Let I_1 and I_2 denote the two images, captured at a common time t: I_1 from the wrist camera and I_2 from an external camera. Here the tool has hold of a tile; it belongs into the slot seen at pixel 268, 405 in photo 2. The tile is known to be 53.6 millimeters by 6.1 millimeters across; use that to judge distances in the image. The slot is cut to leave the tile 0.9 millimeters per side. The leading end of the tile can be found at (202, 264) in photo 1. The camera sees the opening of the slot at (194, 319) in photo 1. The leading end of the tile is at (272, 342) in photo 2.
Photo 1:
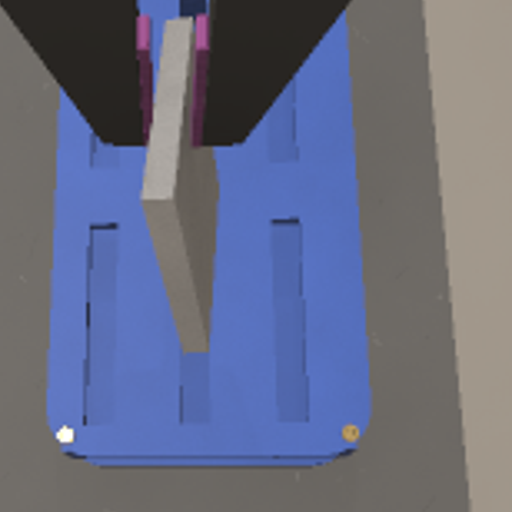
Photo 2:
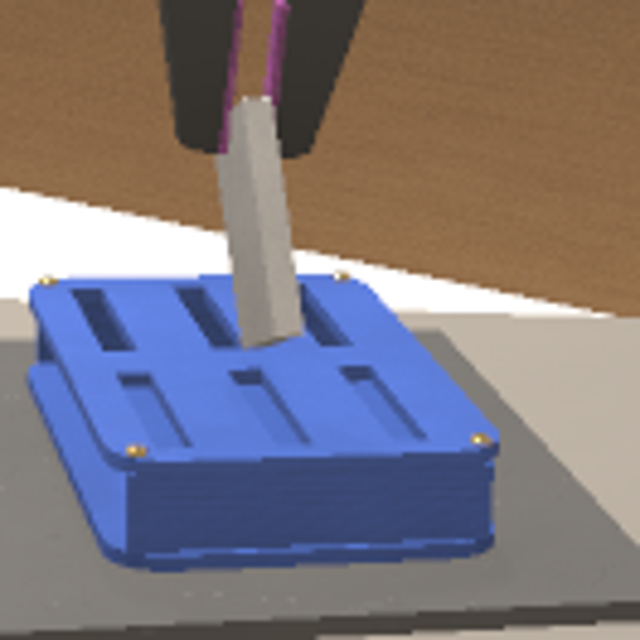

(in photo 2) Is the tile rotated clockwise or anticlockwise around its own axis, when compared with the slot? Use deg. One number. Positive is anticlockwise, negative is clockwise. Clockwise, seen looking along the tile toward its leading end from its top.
-2
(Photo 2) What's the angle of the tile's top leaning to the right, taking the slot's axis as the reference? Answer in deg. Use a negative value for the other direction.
-10
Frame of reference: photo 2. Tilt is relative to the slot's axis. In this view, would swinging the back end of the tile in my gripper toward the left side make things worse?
Yes
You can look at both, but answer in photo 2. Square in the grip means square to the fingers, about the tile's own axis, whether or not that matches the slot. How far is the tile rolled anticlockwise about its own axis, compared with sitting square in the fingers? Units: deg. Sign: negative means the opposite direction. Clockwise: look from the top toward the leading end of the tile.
-5
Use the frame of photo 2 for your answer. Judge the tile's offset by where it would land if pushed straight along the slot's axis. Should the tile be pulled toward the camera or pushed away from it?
pulled
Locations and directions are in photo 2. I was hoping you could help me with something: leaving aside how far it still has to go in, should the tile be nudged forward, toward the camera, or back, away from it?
forward
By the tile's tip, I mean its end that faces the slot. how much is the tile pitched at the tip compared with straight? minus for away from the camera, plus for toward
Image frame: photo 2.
+17°
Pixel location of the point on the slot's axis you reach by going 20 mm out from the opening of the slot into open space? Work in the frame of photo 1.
(191, 293)
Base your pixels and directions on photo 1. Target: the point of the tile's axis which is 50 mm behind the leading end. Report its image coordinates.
(169, 99)
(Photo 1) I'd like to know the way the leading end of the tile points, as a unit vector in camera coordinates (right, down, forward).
[0.17, 0.54, 0.82]
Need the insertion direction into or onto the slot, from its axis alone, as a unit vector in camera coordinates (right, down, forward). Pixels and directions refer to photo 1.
[0.07, 0.24, 0.97]
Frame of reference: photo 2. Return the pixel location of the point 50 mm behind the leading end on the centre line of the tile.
(240, 113)
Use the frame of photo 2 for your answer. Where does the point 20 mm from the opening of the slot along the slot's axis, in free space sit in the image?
(271, 315)
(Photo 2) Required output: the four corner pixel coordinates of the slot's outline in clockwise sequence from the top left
(226, 369), (261, 368), (313, 443), (276, 445)
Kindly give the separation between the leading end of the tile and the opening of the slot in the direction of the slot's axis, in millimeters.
11 mm
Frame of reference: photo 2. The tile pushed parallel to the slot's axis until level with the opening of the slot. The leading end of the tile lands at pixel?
(270, 390)
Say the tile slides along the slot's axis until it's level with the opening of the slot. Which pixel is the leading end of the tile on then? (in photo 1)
(203, 279)
